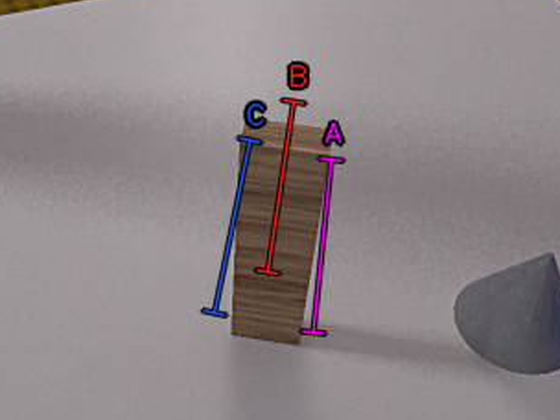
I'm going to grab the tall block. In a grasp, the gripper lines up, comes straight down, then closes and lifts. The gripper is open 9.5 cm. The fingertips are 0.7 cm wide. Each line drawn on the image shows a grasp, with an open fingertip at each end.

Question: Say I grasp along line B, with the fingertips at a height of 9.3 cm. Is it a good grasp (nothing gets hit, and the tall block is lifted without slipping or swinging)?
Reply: Yes.
